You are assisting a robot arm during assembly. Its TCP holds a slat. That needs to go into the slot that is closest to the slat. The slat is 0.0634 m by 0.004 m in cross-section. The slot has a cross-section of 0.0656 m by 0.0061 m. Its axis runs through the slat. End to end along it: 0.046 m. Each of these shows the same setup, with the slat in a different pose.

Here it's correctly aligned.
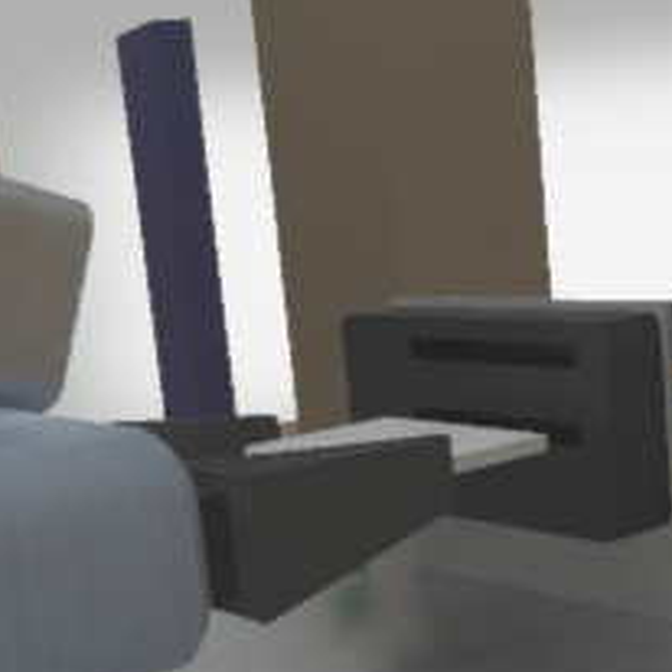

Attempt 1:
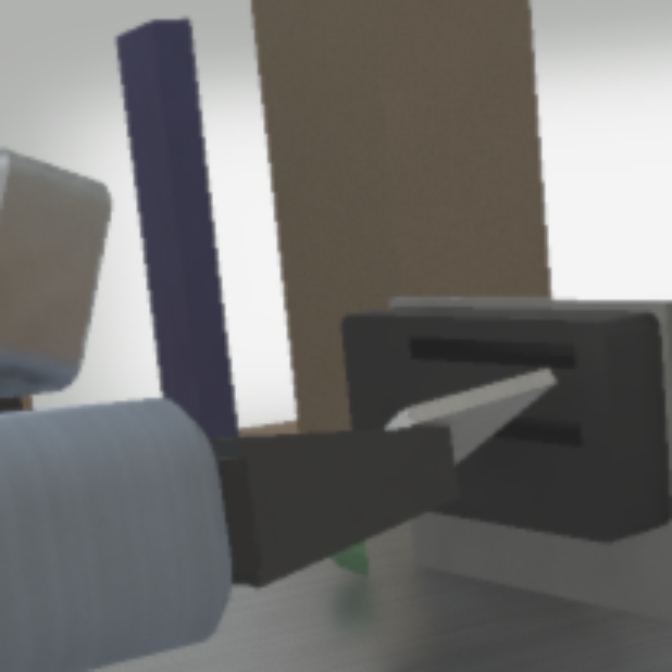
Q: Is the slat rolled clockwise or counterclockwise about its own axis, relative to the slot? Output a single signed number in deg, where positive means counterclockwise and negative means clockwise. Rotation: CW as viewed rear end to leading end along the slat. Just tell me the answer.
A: 30
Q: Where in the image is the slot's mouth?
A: (493, 425)

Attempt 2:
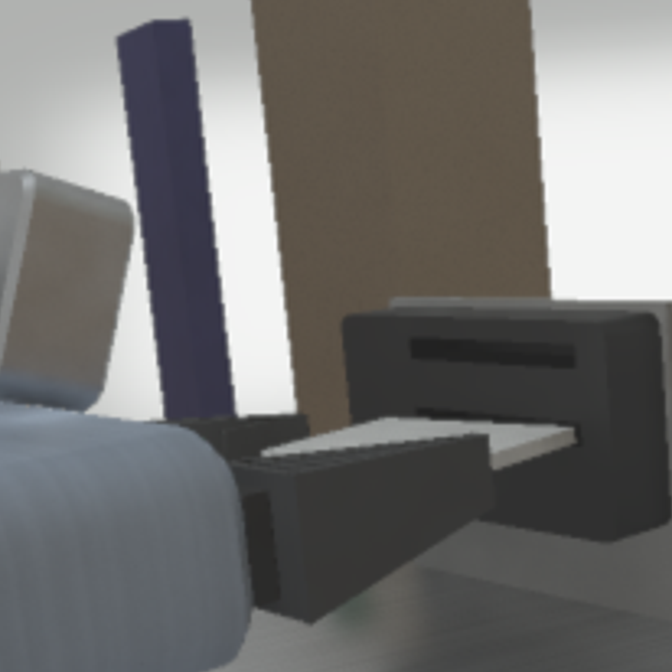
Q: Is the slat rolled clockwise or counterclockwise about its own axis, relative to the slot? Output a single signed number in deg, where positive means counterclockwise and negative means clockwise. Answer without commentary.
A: 0
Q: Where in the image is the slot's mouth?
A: (493, 425)
